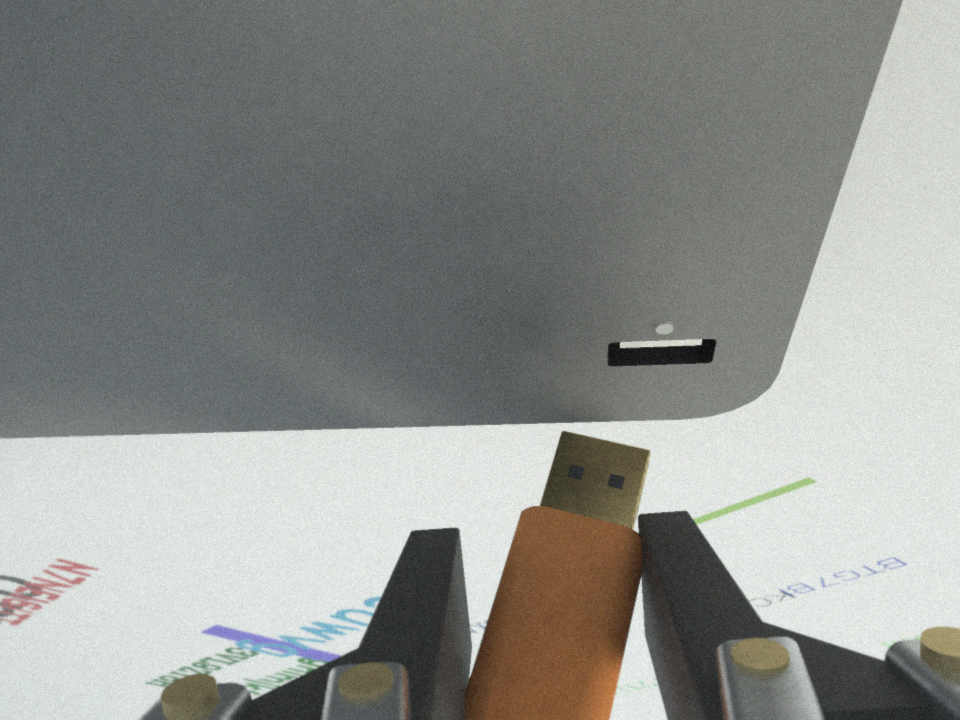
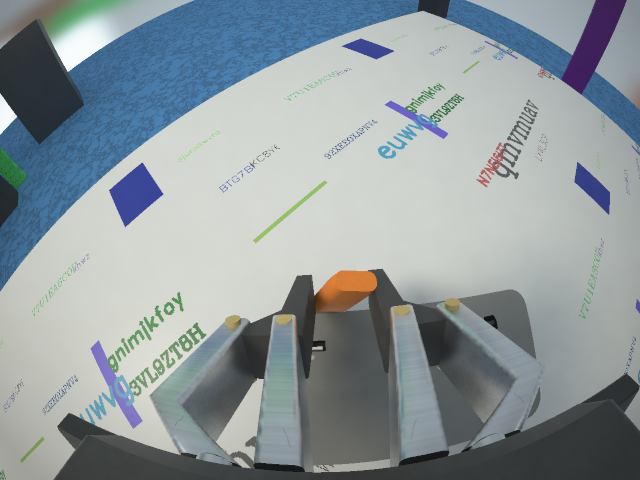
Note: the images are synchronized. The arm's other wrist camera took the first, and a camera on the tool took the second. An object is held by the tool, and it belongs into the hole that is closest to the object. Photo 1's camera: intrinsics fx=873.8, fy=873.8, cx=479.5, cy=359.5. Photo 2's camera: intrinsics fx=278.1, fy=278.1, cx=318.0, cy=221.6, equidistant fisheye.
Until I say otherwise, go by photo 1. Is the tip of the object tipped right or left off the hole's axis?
right
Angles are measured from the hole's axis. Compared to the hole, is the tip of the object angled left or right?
Right.
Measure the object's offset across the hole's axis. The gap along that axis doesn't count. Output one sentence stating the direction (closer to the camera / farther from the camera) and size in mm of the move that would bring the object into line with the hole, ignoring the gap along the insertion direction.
Move it 16.4 mm closer to the camera.
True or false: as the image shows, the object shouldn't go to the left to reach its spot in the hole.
True
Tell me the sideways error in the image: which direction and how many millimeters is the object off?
Left, 7.9 mm
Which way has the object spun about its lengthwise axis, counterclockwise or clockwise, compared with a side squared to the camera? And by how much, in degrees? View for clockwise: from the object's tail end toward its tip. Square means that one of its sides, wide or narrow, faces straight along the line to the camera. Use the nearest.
counterclockwise, 6°
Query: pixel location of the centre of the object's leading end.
(605, 447)
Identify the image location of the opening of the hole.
(660, 353)
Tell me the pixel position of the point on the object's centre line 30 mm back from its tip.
(547, 667)
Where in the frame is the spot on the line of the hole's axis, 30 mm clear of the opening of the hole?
(688, 598)
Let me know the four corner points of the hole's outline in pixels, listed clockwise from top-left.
(608, 342), (717, 338), (712, 363), (607, 366)
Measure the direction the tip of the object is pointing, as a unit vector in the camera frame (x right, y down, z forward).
[0.30, -0.81, 0.51]
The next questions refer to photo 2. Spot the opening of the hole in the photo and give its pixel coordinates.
(311, 346)
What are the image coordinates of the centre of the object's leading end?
(323, 308)
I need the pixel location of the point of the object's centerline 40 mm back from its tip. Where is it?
(355, 282)
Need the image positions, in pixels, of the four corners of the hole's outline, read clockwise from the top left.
(298, 341), (325, 340), (325, 351), (298, 352)
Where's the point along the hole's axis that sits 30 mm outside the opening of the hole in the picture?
(306, 339)
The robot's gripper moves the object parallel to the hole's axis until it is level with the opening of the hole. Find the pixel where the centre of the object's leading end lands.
(324, 310)
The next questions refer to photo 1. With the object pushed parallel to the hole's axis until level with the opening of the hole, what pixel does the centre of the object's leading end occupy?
(604, 425)
